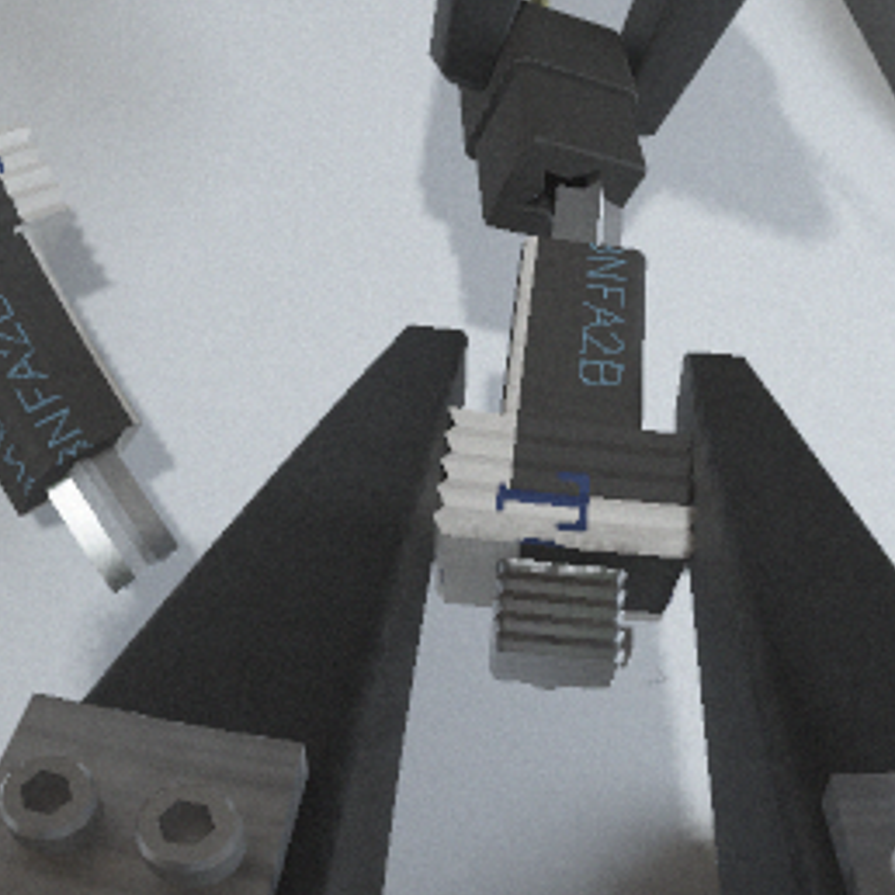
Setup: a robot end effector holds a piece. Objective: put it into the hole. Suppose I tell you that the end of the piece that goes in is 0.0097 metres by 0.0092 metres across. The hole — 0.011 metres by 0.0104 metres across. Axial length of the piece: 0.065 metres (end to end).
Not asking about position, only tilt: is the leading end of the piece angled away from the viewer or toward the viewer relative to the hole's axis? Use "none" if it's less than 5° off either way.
none
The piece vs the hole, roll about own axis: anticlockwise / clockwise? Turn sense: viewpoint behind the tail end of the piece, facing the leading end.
Anticlockwise
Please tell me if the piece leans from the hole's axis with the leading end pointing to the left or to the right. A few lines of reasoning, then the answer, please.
Leading end at (585, 204)
50 mm back along its center line: (560, 542)
If it were straight, that would be at (663, 538)
The difference has a component of 100.2 px to the left
At about 9.48 px/mm, that's 100.2 / 9.48 = 10.6 mm
Its tail end leans asin(10.6 / 50) = 12° that way, so its leading end points to the right
Answer: Right
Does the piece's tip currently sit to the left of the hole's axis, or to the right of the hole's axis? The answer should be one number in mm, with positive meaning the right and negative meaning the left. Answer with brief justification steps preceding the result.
Leading end at (585, 204), hole at (565, 198)
Gap along the axis ≈ 1.0 mm
Pushed straight in, it lands at (584, 198)
Its miss has a component of 19.0 px to the right
Scale that way ≈ 7.43 px/mm
Offset = 19.0 / 7.43 = 2.6 mm
Answer: 2.6
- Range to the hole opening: 14.1 cm
